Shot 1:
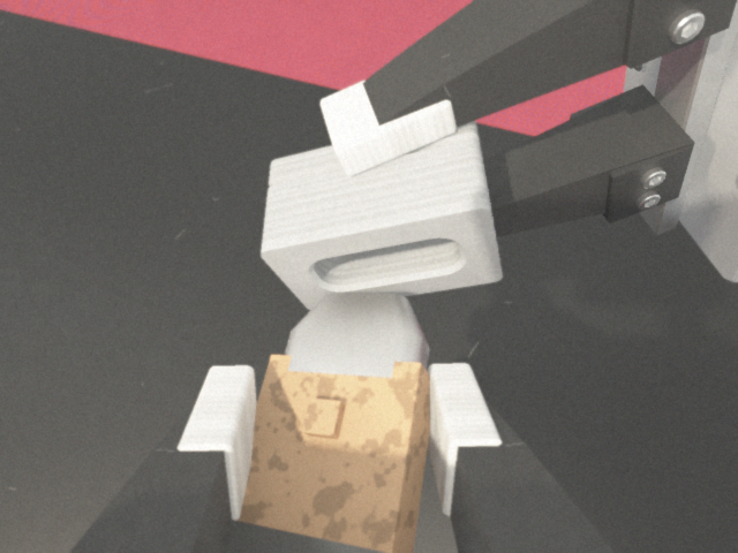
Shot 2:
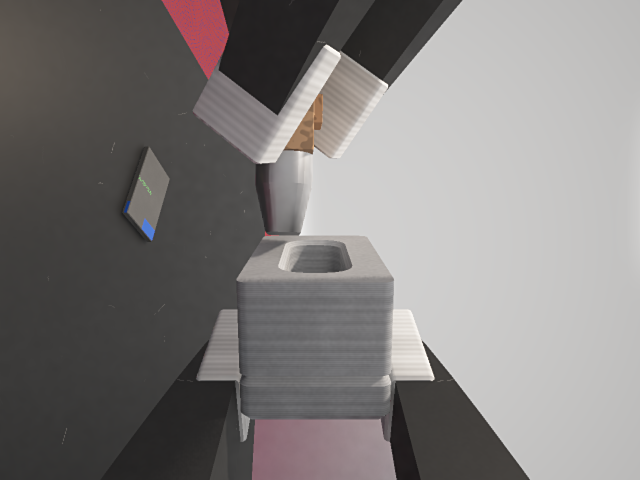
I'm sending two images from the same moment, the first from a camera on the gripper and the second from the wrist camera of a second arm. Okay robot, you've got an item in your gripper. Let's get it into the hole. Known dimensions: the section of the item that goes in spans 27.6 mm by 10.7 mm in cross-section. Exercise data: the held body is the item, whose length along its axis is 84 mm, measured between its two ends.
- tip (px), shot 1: [366, 301]
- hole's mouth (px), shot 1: [386, 267]
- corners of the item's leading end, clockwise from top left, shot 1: [320, 293], [403, 293], [413, 309], [333, 308]
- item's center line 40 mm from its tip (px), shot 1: [320, 515]
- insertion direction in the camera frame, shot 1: [-0.01, -0.86, 0.51]
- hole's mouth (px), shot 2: [315, 253]
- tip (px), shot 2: [283, 233]
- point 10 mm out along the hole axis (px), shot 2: [315, 202]
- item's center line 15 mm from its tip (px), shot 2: [284, 161]
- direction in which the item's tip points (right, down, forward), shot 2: [-0.01, 1.00, -0.02]
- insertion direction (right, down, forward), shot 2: [0.00, 0.98, 0.19]
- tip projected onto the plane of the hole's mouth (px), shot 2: [283, 247]
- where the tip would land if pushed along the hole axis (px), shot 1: [366, 288]
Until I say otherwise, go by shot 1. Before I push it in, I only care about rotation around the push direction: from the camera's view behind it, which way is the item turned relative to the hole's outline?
Counterclockwise
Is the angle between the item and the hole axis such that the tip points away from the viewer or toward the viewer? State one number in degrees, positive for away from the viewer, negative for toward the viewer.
-3
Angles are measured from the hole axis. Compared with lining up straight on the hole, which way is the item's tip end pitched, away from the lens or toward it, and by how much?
Toward the lens, 3°
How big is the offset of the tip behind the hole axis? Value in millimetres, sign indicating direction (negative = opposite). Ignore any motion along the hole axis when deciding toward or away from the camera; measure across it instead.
8
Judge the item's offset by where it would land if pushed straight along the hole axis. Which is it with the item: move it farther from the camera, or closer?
Move it closer to the camera, 8 mm.
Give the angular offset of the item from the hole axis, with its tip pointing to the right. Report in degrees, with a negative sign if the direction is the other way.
12
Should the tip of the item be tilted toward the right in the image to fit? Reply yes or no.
no
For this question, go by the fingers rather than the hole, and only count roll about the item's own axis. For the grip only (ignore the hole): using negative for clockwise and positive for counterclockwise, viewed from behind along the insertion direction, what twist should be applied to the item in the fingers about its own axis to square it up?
-24°
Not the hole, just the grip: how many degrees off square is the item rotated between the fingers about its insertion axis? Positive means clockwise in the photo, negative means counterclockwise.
-24°
